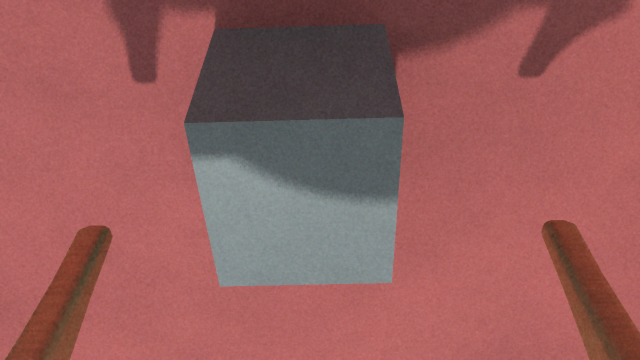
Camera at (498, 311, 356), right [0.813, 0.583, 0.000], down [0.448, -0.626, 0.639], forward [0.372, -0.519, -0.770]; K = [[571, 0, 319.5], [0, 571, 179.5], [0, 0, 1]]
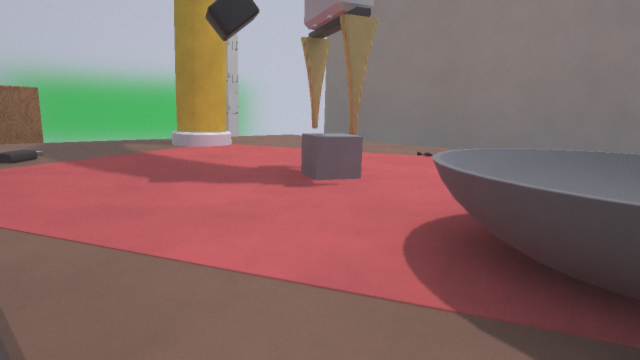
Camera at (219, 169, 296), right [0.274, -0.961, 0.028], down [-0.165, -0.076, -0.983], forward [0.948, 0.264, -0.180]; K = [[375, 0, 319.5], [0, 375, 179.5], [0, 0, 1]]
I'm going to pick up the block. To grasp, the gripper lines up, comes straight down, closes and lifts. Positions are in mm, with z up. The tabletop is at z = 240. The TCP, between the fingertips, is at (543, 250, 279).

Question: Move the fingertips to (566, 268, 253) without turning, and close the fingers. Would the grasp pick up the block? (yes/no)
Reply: no

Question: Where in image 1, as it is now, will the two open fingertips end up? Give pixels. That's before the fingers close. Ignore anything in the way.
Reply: (274, 142) and (638, 137)

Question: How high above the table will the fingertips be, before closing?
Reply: 13 mm

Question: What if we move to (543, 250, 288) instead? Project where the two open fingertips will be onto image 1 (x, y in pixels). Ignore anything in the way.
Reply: (98, 266) and (556, 261)

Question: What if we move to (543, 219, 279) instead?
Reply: (54, 316) and (427, 312)
